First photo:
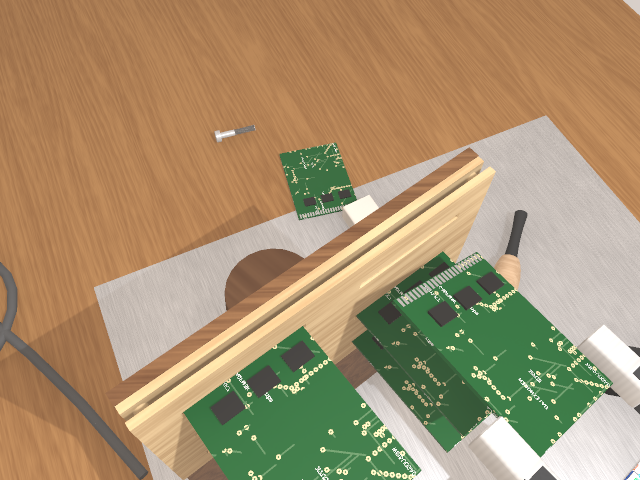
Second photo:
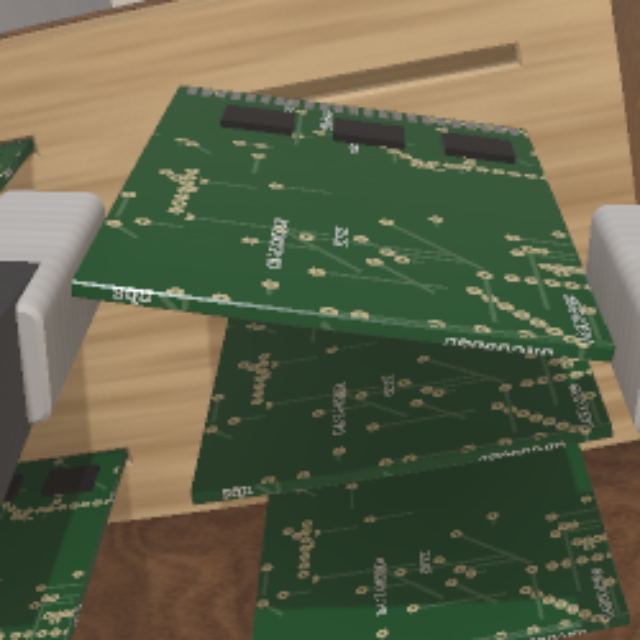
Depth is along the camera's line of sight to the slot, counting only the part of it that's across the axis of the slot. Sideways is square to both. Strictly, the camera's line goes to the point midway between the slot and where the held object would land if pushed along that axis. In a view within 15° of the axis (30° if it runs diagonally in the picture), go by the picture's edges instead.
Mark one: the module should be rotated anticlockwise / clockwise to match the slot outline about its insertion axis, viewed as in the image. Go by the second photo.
anticlockwise

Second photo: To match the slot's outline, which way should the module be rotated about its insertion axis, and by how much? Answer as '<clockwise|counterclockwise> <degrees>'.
counterclockwise 18

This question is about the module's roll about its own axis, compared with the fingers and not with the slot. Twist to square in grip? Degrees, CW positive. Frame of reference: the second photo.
-6°

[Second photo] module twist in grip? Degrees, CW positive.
+6°
